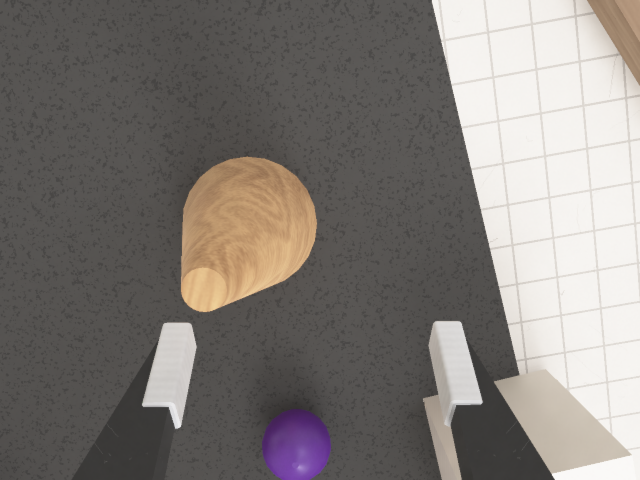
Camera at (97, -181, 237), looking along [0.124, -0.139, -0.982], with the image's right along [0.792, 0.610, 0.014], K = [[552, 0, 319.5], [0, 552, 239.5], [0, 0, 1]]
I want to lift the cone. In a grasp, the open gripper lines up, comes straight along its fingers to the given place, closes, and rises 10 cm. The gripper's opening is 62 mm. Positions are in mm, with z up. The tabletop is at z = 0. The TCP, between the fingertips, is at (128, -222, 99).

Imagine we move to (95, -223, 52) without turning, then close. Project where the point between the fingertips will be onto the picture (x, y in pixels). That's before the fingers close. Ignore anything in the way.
(233, 233)

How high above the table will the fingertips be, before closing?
52 mm

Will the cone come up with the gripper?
Yes.

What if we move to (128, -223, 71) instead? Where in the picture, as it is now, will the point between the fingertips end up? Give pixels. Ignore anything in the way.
(309, 306)

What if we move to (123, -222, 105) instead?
(297, 330)
